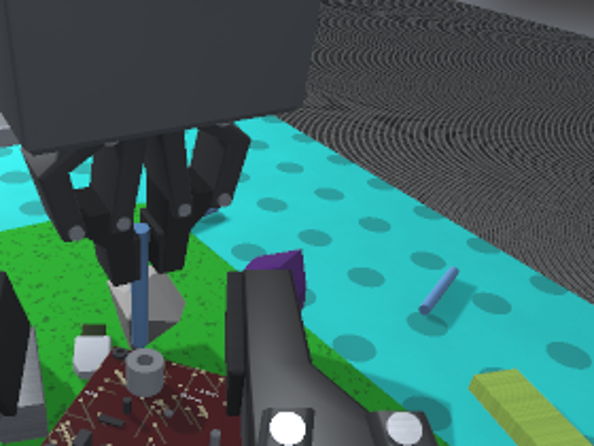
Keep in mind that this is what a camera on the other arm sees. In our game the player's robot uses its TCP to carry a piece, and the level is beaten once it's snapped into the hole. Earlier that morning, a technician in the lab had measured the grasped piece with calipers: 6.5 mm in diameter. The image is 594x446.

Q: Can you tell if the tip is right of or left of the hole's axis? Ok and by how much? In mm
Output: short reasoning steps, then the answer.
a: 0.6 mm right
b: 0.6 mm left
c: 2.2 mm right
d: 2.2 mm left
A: Tip at [139, 342], hole at [145, 360]
Gap along the axis ≈ 9.2 mm
Pushed straight in, it lands at [139, 360]
Its miss has a component of 5.5 px left
Scale that way ≈ 2.48 px/mm
Offset = 5.5 / 2.48 = 2.2 mm
Final answer: d

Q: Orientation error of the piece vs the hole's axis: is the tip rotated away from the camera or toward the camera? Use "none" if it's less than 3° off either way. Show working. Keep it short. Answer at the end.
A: If it were straight, the piece would be seen about 52° from end-on
It's seen about 45° from end-on
Its top leans 52 - 45 = 7° toward the camera, so its tip points away from the camera
Final answer: away

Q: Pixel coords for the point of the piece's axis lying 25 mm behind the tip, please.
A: [139, 294]

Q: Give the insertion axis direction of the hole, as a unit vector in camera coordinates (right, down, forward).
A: [-0.08, 0.82, 0.57]

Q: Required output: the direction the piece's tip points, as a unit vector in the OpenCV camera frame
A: [-0.07, 0.75, 0.66]

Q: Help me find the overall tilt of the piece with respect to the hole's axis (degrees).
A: 6
